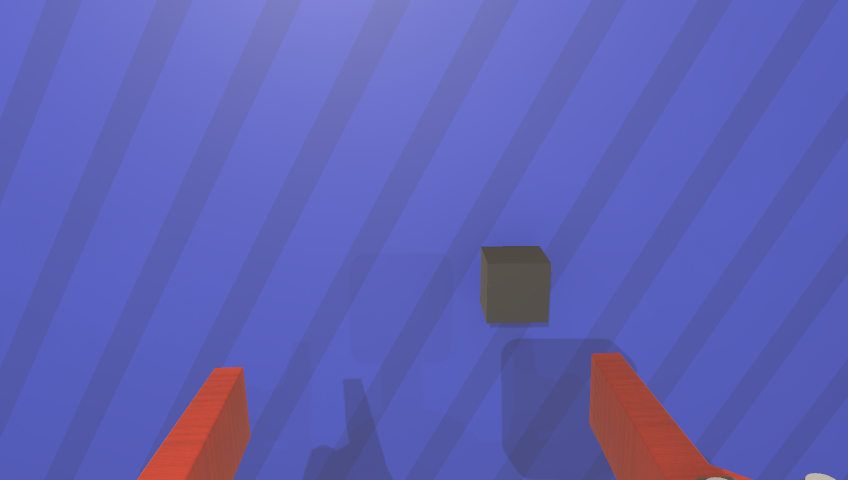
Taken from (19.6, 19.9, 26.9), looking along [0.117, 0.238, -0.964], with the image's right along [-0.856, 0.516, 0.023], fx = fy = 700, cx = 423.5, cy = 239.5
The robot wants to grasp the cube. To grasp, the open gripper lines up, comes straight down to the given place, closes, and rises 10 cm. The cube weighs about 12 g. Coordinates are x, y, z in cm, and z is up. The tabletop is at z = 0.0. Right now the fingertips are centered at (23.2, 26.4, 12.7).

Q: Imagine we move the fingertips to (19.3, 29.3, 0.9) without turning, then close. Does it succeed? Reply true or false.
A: true
